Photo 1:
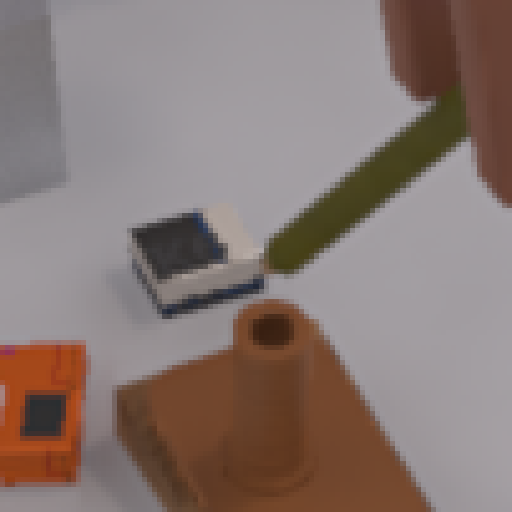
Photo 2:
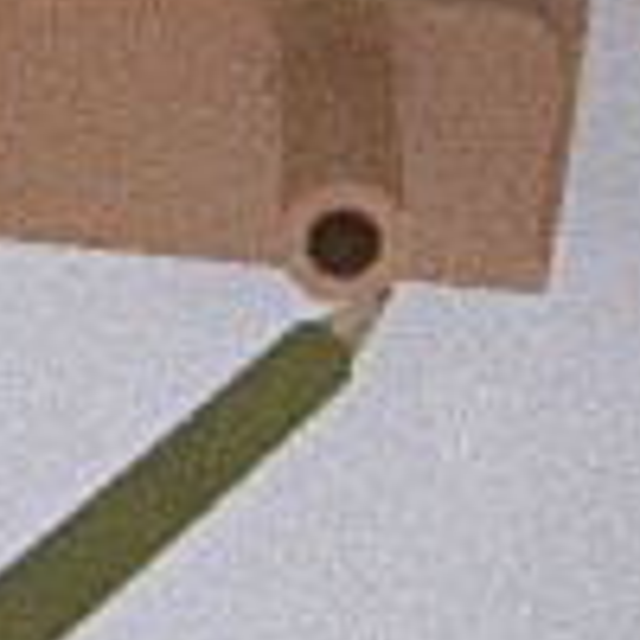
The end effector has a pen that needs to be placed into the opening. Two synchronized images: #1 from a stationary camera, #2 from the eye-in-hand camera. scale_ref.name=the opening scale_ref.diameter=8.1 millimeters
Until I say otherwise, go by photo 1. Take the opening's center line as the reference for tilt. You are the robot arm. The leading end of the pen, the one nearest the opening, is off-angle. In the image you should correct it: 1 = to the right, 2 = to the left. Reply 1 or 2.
1
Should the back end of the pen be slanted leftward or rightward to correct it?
It should be slanted leftward.
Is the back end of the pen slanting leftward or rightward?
It slants rightward.
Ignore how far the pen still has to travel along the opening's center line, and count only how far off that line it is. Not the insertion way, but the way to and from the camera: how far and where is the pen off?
3.8 mm too far from the camera
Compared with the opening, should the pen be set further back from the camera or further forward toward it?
Further forward
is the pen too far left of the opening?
yes
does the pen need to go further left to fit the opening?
no
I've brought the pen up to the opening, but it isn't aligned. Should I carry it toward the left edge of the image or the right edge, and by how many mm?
The right edge, 2.4 mm
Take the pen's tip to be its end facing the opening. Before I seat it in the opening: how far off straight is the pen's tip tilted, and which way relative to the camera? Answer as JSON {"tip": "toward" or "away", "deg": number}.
{"tip": "away", "deg": 25.5}
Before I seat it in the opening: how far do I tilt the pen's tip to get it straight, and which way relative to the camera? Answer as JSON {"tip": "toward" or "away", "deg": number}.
{"tip": "toward", "deg": 25.5}
